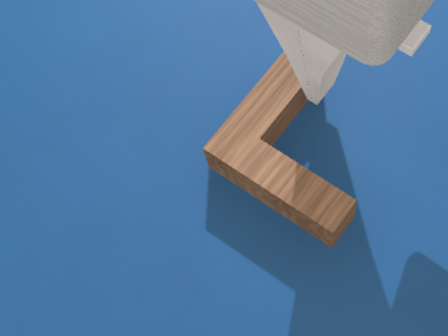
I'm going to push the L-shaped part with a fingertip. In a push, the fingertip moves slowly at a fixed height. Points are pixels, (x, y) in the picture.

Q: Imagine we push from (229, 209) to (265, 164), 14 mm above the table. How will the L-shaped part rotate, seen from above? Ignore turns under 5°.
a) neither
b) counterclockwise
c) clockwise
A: a

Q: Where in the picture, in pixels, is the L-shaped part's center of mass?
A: (278, 147)

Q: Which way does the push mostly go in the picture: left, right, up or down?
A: up
